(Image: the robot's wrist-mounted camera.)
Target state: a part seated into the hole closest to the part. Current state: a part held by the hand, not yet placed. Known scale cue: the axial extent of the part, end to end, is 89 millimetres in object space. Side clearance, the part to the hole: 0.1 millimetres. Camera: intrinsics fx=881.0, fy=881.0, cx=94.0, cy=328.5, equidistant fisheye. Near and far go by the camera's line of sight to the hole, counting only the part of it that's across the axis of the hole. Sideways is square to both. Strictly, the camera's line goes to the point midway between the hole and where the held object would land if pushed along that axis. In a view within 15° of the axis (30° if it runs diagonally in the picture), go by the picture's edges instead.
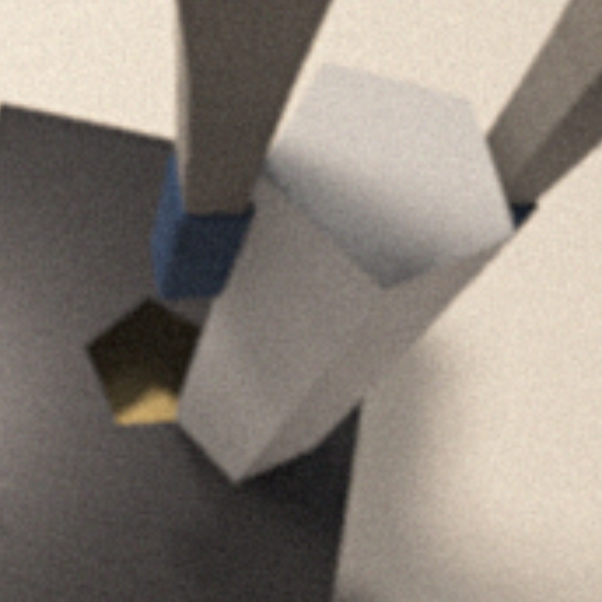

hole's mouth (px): [155, 363]
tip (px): [248, 409]
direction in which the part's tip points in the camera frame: [-0.01, 0.37, 0.93]
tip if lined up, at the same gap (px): [158, 354]
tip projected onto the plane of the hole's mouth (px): [243, 416]
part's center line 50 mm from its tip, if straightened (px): [319, 302]

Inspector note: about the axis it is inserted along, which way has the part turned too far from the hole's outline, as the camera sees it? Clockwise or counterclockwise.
counterclockwise

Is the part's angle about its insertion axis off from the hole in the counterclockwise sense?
Yes.

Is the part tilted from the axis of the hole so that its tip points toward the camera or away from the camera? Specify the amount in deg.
away, 2 degrees
